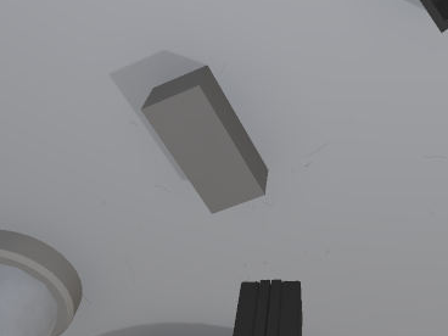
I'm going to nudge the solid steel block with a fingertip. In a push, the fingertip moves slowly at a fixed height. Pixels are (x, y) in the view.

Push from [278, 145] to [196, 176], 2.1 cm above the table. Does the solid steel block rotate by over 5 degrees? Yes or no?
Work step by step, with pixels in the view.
In the view, it goes mostly left.
The center of mass is at [209, 142]. Projected to the push's height, it's at [207, 150].
The push's line passes below the center of mass.
Pushing left, below the center of mass, turns it clockwise.
Answer: Yes
